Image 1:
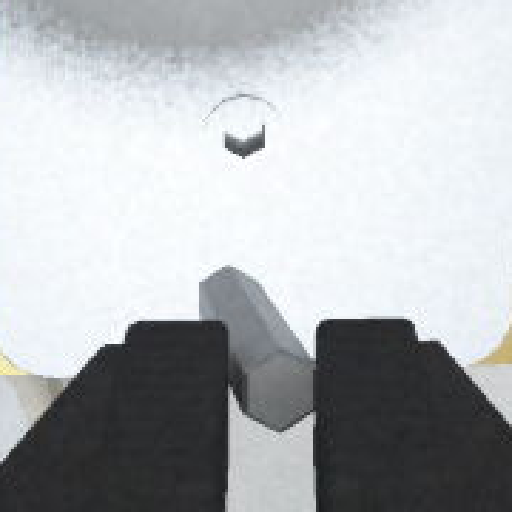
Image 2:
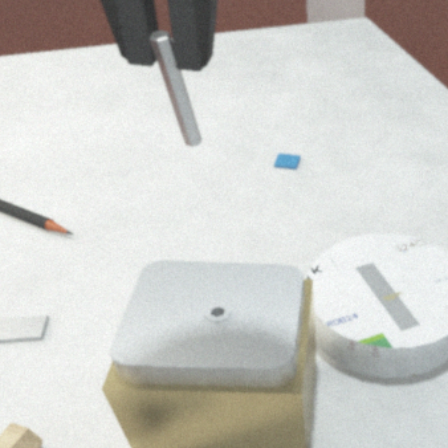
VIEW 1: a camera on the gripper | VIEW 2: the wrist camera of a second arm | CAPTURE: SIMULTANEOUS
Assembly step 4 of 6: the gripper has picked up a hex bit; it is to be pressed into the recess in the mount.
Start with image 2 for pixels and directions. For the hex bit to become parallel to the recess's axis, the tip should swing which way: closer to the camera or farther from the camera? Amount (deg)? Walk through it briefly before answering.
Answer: If it were straight, the hex bit would be seen about 62° from end-on
It's seen about 58° from end-on
Its back end leans 62 - 58 = 4° closer to the camera, so its tip points farther from the camera
Answer: 4° closer

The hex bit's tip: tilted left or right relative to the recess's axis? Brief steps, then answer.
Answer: Tip at [193, 142]
30 mm back along its center line: [167, 59]
If it were straight, that would be at [176, 55]
The difference has a component of 10.0 px left
At about 3.26 px/mm, that's 10.0 / 3.26 = 3.1 mm
Its back end leans asin(3.1 / 30) = 6° that way, so its tip points right
Answer: right

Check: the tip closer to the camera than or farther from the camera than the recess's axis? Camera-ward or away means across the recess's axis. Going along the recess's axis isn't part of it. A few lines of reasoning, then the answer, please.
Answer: Tip at [193, 142], recess at [217, 311]
Gap along the axis ≈ 86.0 mm
Pushed straight in, it lands at [227, 312]
Its miss has a component of 2.4 px closer to the camera
Scale that way ≈ 1.48 px/mm
Offset = 2.4 / 1.48 = 1.6 mm
Answer: closer

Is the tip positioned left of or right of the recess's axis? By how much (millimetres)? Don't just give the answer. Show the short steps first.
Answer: Tip at [193, 142], recess at [217, 311]
Gap along the axis ≈ 86.0 mm
Pushed straight in, it lands at [227, 312]
Its miss has a component of 9.6 px right
Scale that way ≈ 2.19 px/mm
Offset = 9.6 / 2.19 = 4.4 mm
Answer: 4.4 mm right
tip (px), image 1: [227, 296]
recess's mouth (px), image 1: [243, 136]
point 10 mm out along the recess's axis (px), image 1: [246, 148]
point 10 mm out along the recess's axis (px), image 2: [214, 296]
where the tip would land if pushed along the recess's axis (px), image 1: [213, 134]

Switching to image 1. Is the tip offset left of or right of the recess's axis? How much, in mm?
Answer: 4.6 mm left

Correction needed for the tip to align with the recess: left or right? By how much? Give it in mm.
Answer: 4.6 mm right
